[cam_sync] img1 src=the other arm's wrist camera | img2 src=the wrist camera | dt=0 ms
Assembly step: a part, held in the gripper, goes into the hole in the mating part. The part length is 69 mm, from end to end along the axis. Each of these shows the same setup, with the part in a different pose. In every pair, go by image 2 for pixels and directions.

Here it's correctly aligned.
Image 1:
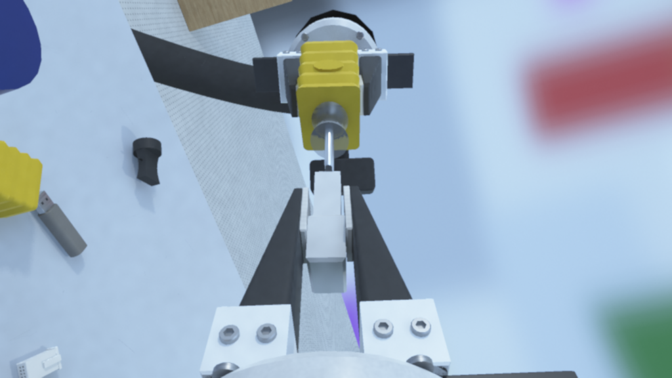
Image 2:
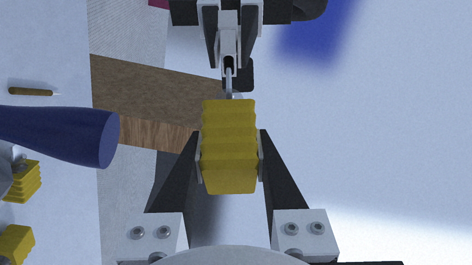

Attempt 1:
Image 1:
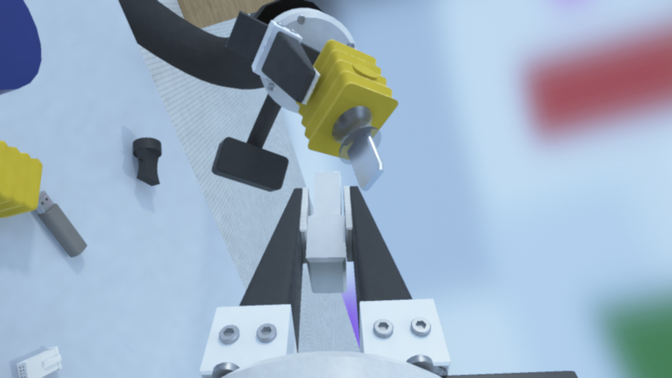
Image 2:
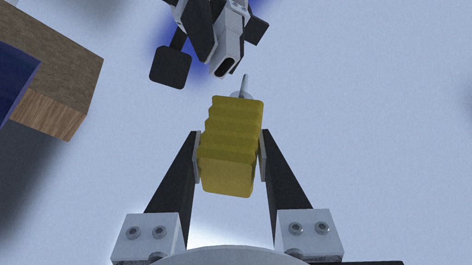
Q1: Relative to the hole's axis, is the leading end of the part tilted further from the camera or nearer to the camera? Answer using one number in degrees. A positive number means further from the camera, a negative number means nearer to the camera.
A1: 8
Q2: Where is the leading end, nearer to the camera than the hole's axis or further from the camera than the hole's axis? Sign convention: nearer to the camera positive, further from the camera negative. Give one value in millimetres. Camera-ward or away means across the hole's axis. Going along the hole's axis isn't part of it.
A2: -11.3
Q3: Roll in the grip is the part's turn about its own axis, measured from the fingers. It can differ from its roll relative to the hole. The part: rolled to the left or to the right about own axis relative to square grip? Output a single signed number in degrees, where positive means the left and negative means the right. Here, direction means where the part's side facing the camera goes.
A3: -1
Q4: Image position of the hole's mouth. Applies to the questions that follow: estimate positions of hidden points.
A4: [224, 67]
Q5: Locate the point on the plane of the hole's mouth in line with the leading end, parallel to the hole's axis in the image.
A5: [245, 79]
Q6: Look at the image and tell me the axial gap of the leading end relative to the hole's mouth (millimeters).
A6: 1.5
